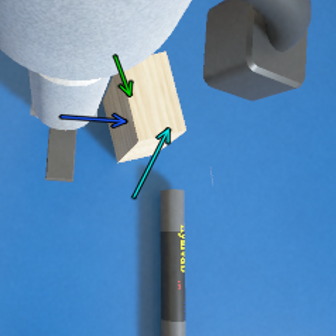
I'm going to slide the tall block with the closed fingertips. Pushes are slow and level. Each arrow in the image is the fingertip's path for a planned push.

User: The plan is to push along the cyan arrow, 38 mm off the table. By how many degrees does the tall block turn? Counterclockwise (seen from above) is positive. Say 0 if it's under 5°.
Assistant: 25

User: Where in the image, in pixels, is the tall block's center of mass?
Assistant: (139, 113)

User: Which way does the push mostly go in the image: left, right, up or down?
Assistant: up

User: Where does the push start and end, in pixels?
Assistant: From (133, 197) to (168, 129)
